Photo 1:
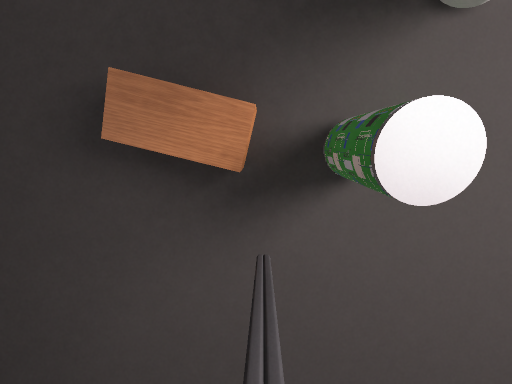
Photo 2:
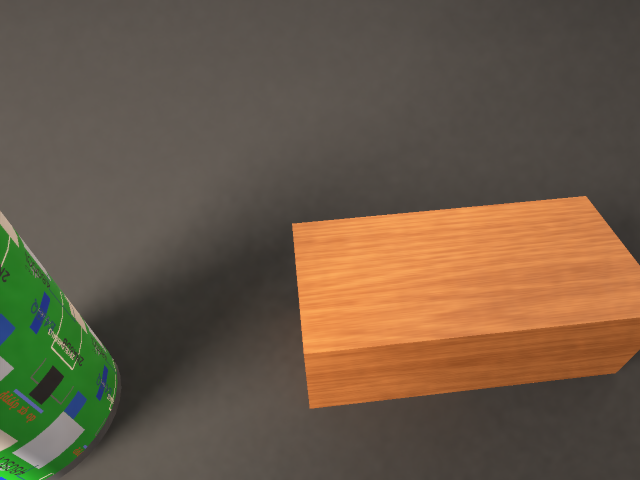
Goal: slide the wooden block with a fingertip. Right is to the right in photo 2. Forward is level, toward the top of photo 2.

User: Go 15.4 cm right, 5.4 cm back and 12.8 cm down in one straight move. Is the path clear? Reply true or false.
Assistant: false
